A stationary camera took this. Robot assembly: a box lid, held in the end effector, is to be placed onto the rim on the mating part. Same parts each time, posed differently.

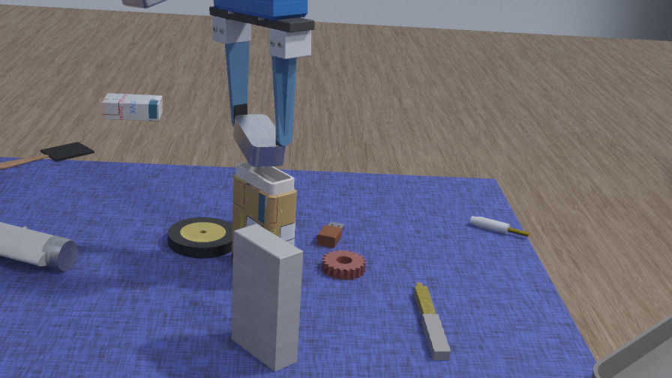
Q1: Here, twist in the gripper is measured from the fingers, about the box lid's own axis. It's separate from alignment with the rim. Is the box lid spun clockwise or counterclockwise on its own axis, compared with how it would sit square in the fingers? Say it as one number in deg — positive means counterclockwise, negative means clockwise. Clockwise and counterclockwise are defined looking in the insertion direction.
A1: -18

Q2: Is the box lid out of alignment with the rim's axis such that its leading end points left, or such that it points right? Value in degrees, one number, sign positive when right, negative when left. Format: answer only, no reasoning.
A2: -5

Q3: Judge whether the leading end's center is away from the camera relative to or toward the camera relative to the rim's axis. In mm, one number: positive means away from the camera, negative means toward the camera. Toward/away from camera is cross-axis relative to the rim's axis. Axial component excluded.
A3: 6.8

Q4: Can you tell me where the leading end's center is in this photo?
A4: [257, 150]

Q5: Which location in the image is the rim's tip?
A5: [265, 171]

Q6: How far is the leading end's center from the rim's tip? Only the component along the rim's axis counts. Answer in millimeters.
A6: 12.9 mm

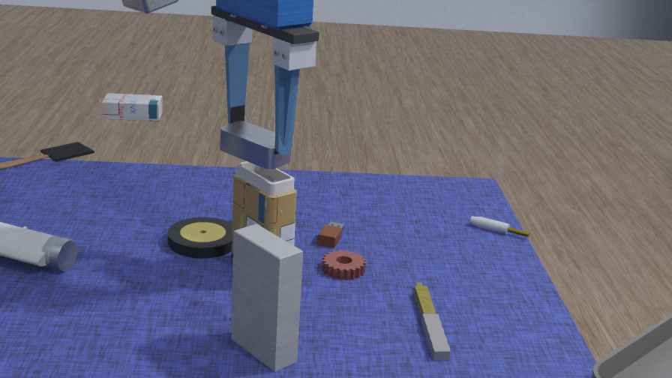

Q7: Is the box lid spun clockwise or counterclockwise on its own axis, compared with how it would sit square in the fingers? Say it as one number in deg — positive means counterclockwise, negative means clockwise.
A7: 14

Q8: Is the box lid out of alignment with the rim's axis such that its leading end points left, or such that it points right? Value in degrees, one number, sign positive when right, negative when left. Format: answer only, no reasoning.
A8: -2

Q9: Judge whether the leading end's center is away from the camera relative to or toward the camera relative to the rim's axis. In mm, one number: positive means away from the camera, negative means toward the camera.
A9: -1.6

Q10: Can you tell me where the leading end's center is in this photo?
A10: [254, 155]

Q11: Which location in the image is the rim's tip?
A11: [265, 171]

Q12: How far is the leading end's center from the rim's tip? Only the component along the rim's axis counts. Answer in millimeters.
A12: 12.2 mm

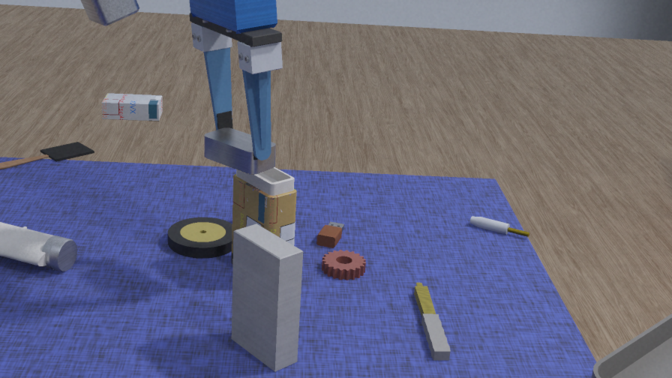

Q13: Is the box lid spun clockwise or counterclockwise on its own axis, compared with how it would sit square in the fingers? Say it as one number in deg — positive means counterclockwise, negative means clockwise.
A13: 19

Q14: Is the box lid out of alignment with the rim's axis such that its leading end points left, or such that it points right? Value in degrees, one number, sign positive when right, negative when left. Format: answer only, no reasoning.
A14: 1

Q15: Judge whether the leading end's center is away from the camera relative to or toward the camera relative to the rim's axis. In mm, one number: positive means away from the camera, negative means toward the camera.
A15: -12.1

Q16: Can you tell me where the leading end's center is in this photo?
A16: [239, 161]

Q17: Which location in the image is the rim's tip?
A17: [265, 171]

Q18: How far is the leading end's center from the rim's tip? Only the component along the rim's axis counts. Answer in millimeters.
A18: 11.5 mm

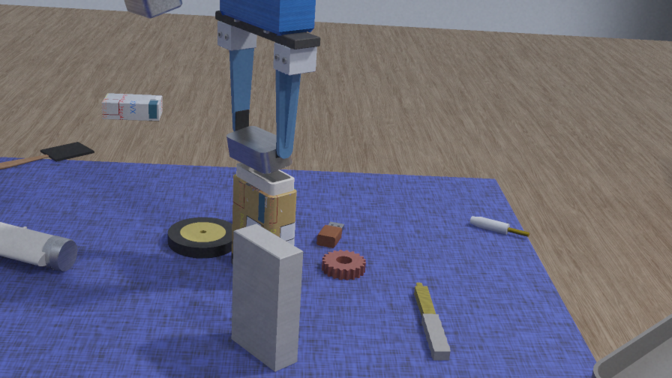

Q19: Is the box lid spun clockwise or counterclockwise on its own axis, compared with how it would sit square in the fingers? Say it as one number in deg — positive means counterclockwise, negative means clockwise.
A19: 0

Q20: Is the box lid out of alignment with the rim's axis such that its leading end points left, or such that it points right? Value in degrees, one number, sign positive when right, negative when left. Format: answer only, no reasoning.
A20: 9

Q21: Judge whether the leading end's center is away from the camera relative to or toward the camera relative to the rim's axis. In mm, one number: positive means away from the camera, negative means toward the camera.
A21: 1.3

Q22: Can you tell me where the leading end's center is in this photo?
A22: [260, 159]

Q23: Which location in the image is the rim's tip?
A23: [265, 171]

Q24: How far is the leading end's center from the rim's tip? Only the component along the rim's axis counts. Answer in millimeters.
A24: 8.1 mm

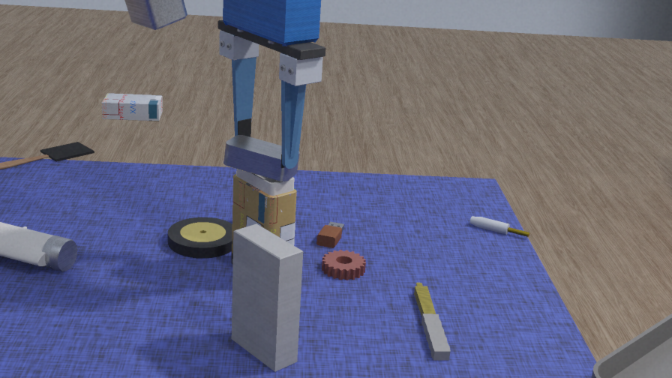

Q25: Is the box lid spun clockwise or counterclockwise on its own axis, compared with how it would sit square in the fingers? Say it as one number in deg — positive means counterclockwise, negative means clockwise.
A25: 31

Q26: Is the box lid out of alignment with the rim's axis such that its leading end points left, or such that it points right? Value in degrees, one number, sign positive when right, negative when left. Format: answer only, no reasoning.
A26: -6

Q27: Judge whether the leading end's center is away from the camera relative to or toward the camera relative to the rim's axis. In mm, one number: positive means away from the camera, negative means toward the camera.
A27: -2.4

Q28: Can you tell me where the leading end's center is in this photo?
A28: [260, 168]

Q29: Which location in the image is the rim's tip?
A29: [265, 171]

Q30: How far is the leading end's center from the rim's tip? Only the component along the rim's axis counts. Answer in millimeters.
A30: 3.0 mm

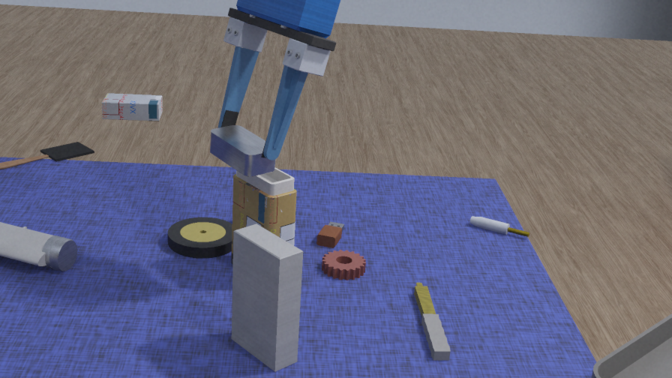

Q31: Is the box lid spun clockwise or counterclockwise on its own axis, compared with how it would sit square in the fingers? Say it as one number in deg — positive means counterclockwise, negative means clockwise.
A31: 0

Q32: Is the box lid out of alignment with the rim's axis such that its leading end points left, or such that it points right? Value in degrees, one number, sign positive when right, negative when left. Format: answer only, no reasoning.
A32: -2

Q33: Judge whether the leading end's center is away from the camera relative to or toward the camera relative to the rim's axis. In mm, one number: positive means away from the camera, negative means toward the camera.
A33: -11.6

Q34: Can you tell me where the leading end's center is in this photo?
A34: [241, 160]

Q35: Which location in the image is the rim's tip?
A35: [265, 171]

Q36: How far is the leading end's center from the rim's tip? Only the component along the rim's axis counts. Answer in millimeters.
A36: 11.8 mm

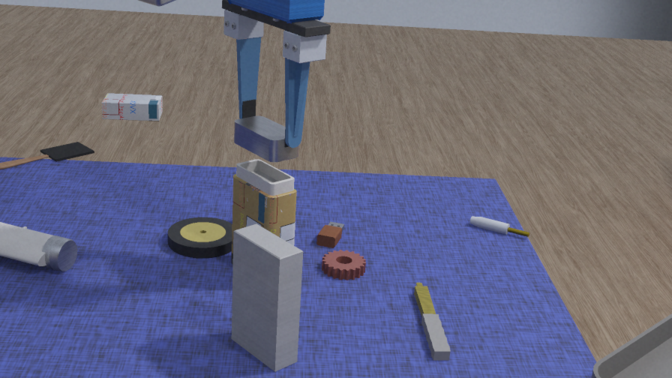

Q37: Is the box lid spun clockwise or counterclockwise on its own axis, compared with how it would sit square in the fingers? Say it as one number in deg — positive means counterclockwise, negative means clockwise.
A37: 0

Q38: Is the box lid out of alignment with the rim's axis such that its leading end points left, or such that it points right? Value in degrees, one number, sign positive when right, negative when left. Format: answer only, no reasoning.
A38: 0

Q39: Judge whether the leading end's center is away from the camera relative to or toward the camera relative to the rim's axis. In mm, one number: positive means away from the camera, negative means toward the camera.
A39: 0.0

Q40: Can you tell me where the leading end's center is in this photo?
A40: [265, 149]

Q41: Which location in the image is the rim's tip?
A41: [265, 171]

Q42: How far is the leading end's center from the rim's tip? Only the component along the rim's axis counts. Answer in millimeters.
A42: 16.3 mm
